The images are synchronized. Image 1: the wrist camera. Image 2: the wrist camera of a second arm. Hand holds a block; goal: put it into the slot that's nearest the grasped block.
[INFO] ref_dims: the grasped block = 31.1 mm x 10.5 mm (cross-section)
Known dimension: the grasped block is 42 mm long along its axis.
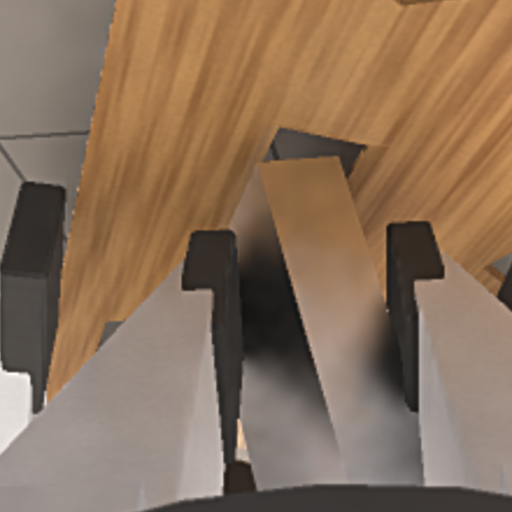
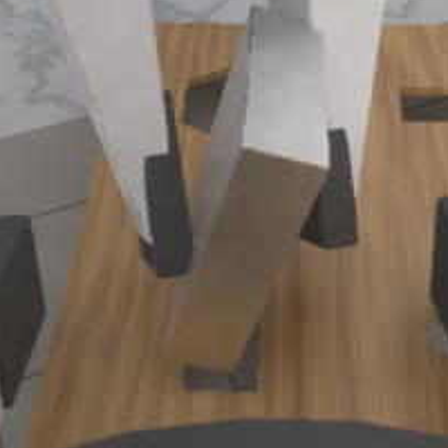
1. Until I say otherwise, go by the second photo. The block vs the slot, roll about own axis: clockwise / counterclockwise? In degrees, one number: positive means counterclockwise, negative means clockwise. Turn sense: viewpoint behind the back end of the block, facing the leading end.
0.5
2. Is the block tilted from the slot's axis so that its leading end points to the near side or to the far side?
Far side
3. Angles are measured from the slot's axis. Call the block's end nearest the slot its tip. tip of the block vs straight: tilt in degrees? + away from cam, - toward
+1.6°
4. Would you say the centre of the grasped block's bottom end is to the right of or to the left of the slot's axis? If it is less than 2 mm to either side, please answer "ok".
Left
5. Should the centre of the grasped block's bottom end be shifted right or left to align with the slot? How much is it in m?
Right, 0.003 m
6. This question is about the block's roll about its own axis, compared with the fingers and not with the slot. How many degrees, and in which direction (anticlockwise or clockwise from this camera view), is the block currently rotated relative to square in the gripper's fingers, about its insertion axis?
18.5°, clockwise
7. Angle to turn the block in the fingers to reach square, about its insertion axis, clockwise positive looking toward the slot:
-18.5°
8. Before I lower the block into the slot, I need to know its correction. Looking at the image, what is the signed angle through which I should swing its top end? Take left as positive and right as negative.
17.2°
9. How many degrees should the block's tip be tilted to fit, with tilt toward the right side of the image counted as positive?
17.2°
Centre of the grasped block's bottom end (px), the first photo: [265, 222]
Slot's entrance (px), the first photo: [287, 208]
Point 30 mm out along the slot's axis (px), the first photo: [278, 419]
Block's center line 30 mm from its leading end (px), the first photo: [326, 436]
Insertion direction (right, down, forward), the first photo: [0.02, -0.89, 0.45]
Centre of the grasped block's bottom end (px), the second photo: [205, 289]
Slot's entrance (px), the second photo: [225, 306]
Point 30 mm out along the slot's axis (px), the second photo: [217, 165]
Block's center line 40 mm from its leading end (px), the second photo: [282, 92]
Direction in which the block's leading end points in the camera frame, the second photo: [-0.28, 0.65, 0.71]
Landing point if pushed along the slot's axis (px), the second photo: [206, 302]
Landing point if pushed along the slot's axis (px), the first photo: [266, 201]
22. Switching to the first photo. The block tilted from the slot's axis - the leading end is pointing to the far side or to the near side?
Near side
